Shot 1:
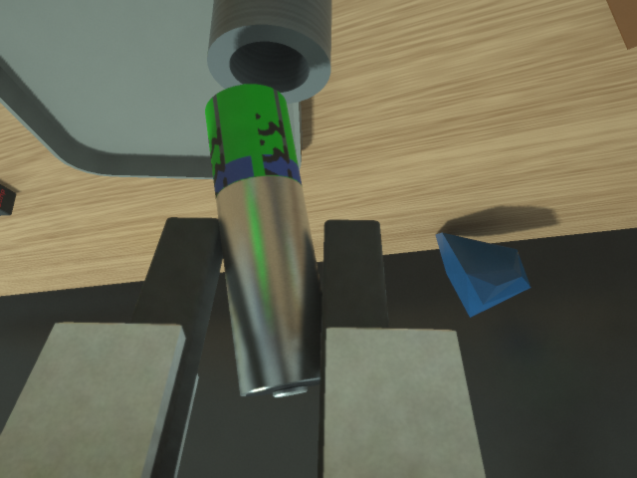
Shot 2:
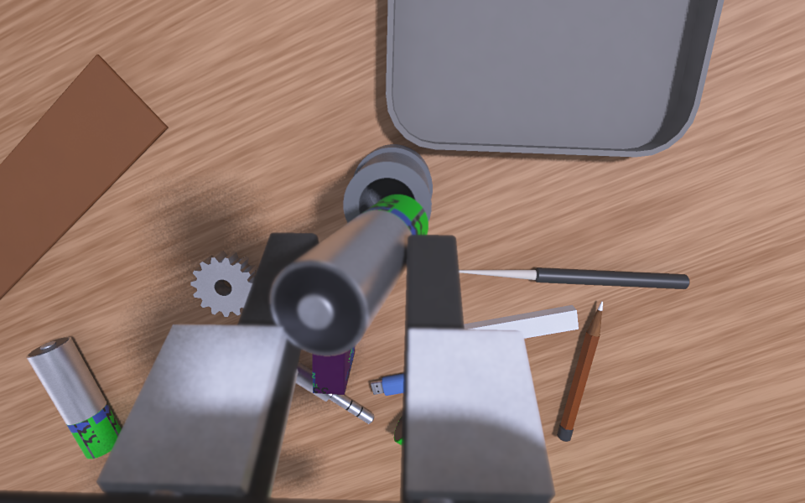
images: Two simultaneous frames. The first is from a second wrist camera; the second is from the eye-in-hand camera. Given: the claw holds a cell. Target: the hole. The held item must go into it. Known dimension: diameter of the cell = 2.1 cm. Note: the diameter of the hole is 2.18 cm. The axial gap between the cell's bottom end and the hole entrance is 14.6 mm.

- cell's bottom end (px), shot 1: [246, 108]
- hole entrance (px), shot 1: [269, 69]
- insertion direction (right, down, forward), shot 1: [0.02, -0.95, 0.32]
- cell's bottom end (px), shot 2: [399, 224]
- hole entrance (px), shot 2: [387, 206]
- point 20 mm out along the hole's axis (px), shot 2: [384, 219]
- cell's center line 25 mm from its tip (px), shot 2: [379, 244]
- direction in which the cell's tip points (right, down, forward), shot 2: [0.23, -0.30, 0.93]
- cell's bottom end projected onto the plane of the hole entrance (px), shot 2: [400, 214]
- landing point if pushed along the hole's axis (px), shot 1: [250, 61]
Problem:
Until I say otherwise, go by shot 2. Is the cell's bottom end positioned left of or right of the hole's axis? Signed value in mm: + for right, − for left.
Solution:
5
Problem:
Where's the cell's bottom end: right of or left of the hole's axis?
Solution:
right
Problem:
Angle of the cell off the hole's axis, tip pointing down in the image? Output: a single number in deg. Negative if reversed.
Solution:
-0.2
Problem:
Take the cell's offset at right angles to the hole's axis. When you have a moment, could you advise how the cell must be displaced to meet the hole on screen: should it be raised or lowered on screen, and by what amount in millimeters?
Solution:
Raised, 3 mm
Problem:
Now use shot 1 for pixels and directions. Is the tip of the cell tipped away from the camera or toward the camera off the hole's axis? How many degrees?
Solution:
away, 2.3°
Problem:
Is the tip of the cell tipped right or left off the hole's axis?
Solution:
left
